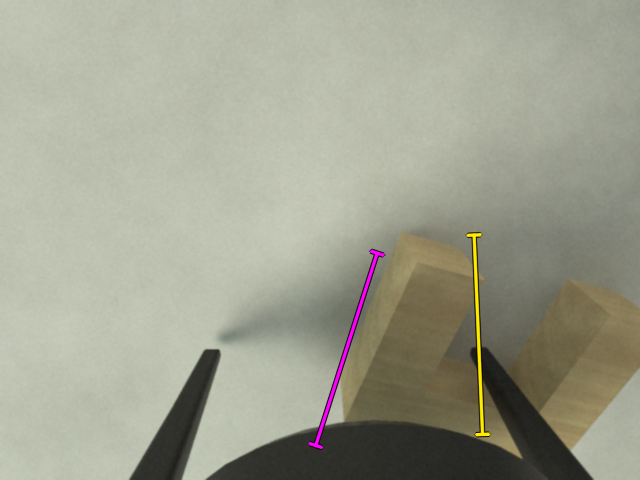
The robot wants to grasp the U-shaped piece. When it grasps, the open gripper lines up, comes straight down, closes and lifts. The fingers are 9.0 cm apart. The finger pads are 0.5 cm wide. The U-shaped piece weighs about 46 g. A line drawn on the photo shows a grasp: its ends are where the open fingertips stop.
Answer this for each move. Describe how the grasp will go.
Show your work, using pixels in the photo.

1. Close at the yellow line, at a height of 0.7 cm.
Open fingertips: (474, 235) and (482, 434)
Way in: clear.
The fingers overlap it by 1.4 cm from their tips.
Width at the pads: 7.5 cm
Once gripped, the pads press on it about 15° from head-on.
Weight: about 46 g
Center of mass: (476, 368), 1.9 cm horizontally from the middle of where it's gripped
The pads can hold that.
Answer: It's held firmly, and lifts cleanly.
